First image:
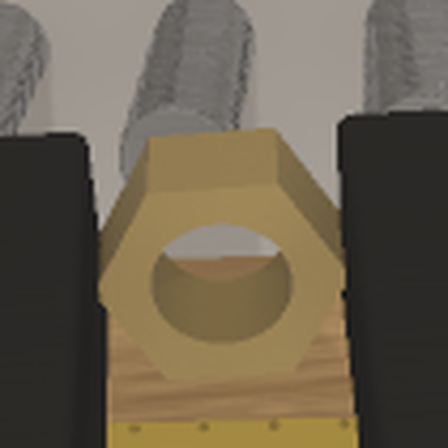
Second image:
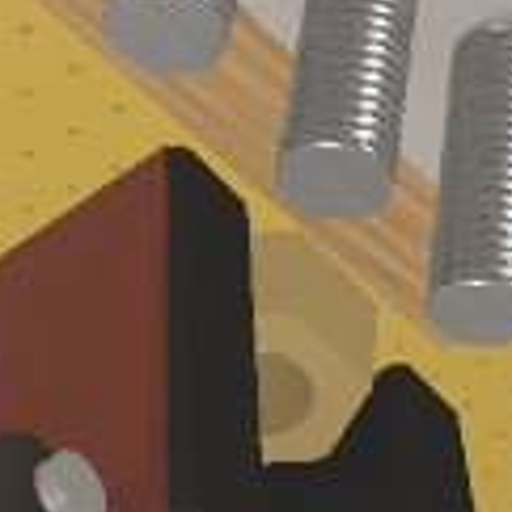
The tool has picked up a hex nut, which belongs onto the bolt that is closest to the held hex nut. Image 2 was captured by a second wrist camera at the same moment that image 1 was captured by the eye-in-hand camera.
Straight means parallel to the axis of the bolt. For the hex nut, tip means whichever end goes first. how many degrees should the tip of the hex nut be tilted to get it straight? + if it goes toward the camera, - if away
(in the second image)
+7.6°

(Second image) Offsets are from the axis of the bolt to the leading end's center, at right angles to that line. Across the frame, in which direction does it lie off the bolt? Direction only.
left

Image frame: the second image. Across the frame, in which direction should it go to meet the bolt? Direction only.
right

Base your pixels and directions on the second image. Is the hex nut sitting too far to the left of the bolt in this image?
Yes

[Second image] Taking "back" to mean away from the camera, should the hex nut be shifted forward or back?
back

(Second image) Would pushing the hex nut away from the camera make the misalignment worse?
No

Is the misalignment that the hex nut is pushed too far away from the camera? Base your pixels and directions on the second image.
No
